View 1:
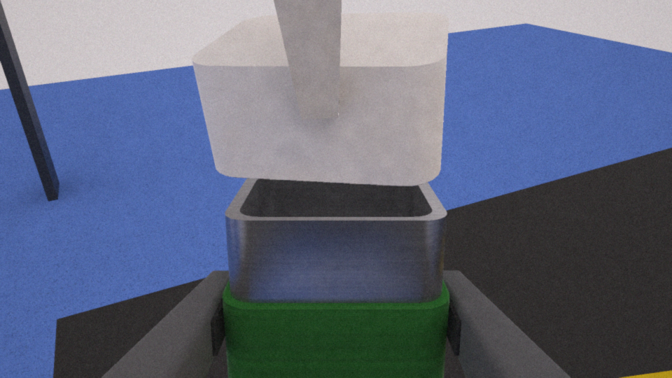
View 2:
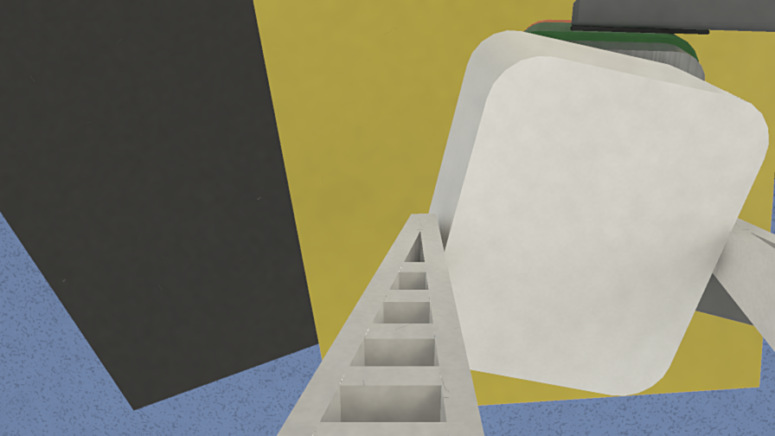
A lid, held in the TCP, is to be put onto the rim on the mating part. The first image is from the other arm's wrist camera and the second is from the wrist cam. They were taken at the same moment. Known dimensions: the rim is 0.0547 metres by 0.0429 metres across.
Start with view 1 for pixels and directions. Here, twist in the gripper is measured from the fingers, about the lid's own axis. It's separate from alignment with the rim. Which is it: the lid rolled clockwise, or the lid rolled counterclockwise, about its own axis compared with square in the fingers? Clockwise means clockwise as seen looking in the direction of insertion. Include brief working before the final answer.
Across its leading end, its midline runs from [238, 135] to [442, 142]
Square in the fingers, that would run from [232, 145] to [440, 132]
So it's rolled about 12° clockwise
Final answer: clockwise

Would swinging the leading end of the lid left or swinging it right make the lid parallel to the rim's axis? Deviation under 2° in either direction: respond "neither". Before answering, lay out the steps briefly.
Leading end at [335, 139]
10 mm back along its center line: [333, 106]
If it were straight, that would be at [335, 103]
The difference has a component of 2.3 px left
At about 3.63 px/mm, that's 2.3 / 3.63 = 0.6 mm
Its back end leans asin(0.6 / 10) = 3° that way, so its leading end points right
Final answer: left

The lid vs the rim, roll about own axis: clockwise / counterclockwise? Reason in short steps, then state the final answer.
Across its leading end, its midline runs from [238, 135] to [442, 142]
Matched to the rim, that would run from [232, 145] to [440, 132]
So it's rolled about 12° clockwise
Final answer: clockwise

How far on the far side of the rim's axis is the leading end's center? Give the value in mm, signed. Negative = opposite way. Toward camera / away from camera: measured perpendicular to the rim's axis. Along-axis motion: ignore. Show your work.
View 1: leading end at [335, 139], rim at [336, 193]
View 2: leading end at [549, 185], rim at [588, 172]
Let g be the gap along the axis, d the offset away from view 1's camera, and s the offset to the right in view 1
s ≈ -0.1 mm
In view 1 it looks 15.4 mm out along the axis: 0.96 g + 0.29 d = 15.4
In view 2 it looks -8.1 mm across the axis (right is positive): -0.99 d + 0.13 s = -8.1
Solving: g = 13.6 mm, d = 8.2 mm
Final answer: 8.2

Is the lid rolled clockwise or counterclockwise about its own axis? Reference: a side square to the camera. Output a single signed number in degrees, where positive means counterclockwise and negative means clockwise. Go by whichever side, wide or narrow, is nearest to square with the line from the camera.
-14

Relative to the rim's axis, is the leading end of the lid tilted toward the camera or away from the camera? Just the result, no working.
away
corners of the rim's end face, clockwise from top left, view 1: [249, 173], [422, 173], [452, 220], [219, 220]
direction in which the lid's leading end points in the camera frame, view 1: [0.06, 0.85, 0.53]
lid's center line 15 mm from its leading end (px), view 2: [566, 212]
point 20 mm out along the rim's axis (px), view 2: [589, 197]
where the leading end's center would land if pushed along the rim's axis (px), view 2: [551, 169]
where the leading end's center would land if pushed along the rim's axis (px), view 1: [335, 185]
